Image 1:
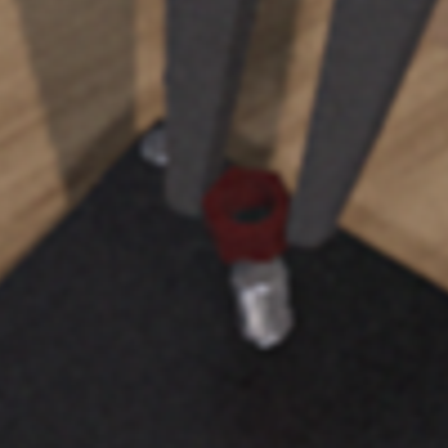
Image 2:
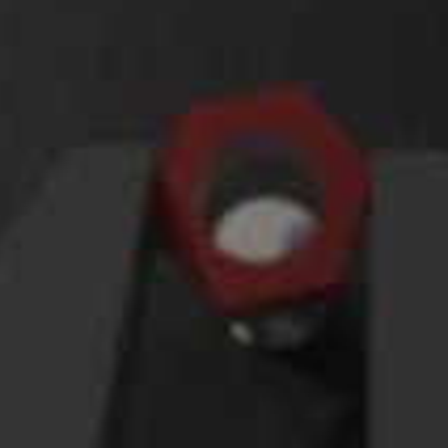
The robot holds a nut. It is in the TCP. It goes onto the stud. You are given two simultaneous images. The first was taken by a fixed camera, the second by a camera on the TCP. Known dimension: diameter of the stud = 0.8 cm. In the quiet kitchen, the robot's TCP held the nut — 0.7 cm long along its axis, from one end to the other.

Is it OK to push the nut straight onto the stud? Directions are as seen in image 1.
Yes. It's lined up and straight, so guide it straight on.
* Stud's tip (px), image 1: (258, 269)
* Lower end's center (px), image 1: (252, 229)
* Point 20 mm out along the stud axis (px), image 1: (248, 192)
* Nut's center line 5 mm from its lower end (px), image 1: (250, 209)
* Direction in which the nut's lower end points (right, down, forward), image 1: [0.02, 0.49, 0.87]
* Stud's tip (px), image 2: (268, 254)
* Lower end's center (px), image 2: (264, 218)
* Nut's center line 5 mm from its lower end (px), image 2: (261, 200)
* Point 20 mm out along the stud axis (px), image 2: (258, 185)
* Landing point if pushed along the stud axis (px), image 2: (269, 252)
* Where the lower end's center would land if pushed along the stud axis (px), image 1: (257, 269)
